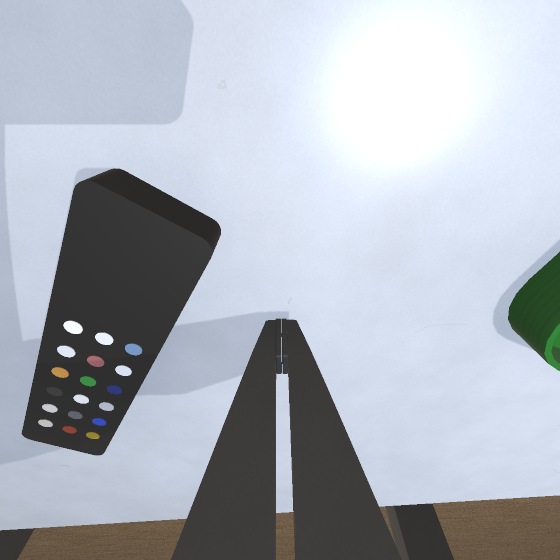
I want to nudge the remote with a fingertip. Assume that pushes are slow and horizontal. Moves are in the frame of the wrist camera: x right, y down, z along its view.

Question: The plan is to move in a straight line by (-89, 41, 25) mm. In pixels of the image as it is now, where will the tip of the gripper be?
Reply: (120, 392)

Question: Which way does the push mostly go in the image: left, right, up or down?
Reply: left

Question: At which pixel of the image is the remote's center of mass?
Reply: (104, 351)

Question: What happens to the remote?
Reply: It slides, and turns clockwise by about 10° (seen from above).

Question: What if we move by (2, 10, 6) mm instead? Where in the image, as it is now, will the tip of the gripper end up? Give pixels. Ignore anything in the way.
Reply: (284, 345)

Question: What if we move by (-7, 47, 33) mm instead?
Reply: (269, 398)
